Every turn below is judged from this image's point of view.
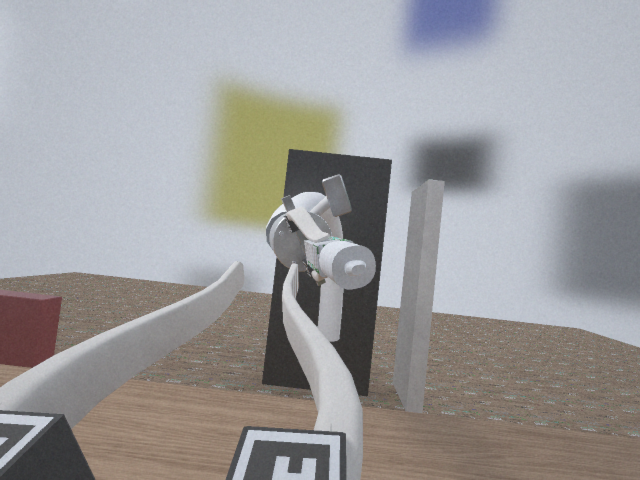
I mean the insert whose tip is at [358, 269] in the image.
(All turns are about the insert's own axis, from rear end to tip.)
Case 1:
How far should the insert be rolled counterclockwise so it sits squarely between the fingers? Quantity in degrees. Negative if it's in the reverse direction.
15
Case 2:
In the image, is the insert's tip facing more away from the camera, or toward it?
toward
